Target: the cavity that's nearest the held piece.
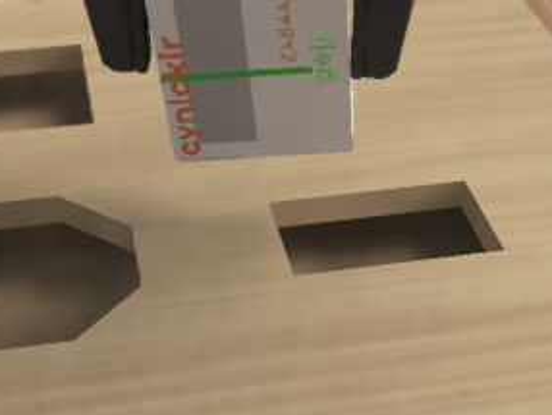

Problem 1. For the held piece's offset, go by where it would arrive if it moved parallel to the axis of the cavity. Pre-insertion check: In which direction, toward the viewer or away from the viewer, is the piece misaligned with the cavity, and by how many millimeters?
Away from the viewer, 1.7 mm
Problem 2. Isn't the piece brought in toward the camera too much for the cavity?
No
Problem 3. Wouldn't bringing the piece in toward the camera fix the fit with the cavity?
Yes
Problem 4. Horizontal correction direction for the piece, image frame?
right
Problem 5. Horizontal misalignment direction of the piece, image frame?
left
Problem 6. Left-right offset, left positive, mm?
15.5 mm
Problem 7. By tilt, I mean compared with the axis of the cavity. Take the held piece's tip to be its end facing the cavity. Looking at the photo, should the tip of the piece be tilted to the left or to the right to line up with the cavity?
To the left.
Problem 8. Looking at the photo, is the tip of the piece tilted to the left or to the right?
To the right.
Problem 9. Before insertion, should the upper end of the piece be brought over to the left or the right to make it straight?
right
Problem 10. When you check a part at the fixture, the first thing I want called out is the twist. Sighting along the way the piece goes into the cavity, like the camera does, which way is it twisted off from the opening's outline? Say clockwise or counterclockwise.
clockwise
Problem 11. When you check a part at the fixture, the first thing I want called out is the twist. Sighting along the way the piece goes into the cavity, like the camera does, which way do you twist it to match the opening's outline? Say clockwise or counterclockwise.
counterclockwise
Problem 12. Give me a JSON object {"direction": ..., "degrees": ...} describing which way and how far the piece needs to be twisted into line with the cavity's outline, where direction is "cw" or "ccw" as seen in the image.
{"direction": "ccw", "degrees": 14}
